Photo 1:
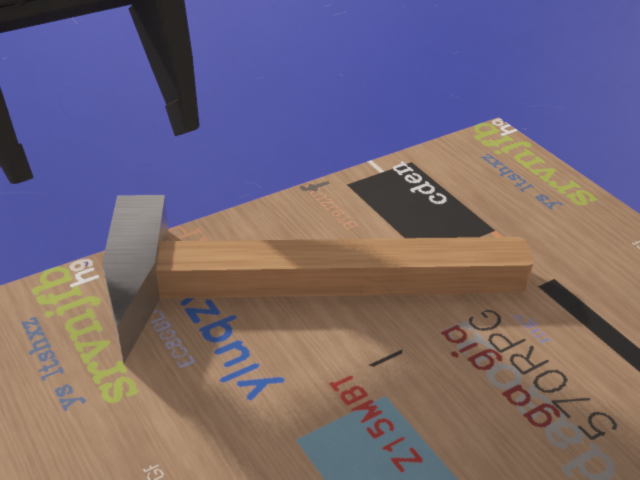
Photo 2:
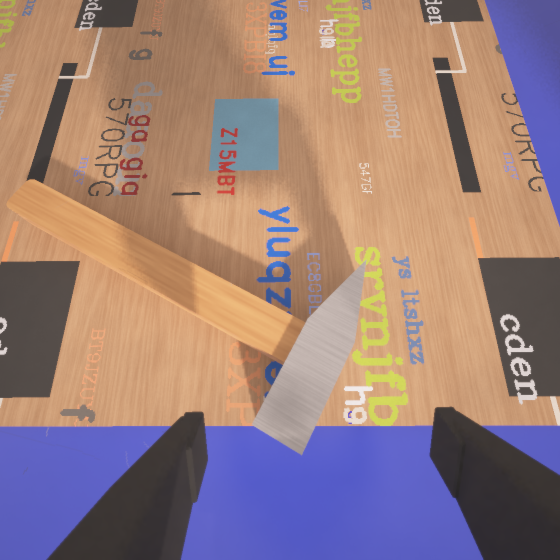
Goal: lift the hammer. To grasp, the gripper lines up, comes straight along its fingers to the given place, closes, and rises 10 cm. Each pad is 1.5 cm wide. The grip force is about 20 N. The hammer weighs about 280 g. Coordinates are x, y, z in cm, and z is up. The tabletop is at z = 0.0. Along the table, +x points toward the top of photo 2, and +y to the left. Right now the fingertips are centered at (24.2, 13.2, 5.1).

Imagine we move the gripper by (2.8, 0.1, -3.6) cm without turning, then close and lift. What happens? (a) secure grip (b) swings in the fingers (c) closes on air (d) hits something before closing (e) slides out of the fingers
e

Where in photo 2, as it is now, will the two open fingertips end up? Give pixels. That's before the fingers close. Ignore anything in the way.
(227, 358) and (384, 354)

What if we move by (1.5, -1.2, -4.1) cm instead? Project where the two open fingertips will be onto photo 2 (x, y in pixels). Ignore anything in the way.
(257, 388) and (414, 385)

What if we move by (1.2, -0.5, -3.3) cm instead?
(239, 395) and (406, 392)

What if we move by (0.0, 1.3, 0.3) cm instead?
(161, 437) and (392, 432)

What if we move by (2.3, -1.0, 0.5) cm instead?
(240, 355) and (458, 350)
